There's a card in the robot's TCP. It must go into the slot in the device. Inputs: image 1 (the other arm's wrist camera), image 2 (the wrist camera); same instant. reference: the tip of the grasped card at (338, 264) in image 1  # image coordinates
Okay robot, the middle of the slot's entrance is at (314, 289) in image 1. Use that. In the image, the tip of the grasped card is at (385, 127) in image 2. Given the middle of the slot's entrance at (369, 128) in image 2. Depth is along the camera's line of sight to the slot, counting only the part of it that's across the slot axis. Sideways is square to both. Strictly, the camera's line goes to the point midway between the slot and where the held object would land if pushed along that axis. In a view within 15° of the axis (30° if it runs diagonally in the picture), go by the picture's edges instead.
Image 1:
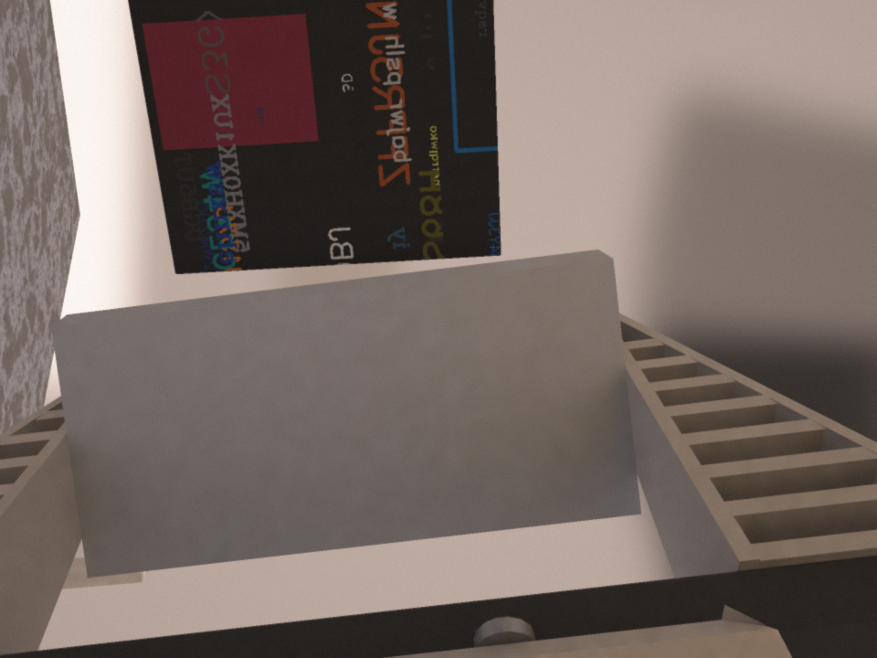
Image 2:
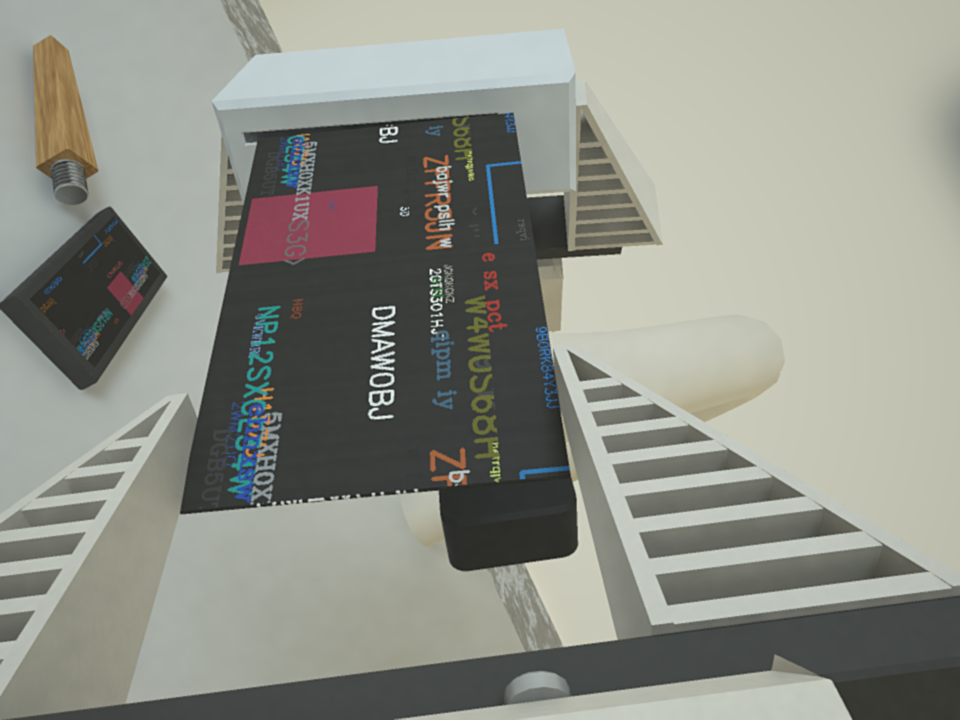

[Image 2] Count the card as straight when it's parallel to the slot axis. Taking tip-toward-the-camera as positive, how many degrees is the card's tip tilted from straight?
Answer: 10.7 degrees

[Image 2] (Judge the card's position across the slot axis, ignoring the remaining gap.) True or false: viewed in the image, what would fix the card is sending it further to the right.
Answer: False

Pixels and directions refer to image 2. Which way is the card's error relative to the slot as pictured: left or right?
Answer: Right

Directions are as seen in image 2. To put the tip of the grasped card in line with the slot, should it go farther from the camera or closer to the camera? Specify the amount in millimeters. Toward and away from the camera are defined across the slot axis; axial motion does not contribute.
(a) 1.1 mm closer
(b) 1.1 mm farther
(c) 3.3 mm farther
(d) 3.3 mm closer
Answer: c

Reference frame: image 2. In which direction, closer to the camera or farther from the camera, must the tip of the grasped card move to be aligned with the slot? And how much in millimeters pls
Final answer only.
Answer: Farther, 3.3 mm
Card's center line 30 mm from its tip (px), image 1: (318, 71)
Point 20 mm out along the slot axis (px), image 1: (298, 167)
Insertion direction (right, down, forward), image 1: [0.12, 0.99, 0.04]
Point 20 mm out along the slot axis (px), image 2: (354, 166)
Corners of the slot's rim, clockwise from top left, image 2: (242, 133), (497, 113), (497, 124), (245, 143)
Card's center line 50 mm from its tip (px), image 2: (379, 302)
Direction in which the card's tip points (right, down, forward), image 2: [-0.06, -0.78, 0.62]
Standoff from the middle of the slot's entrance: 3.6 mm
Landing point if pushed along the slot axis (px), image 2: (387, 121)
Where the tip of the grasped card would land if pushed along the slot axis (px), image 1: (341, 286)
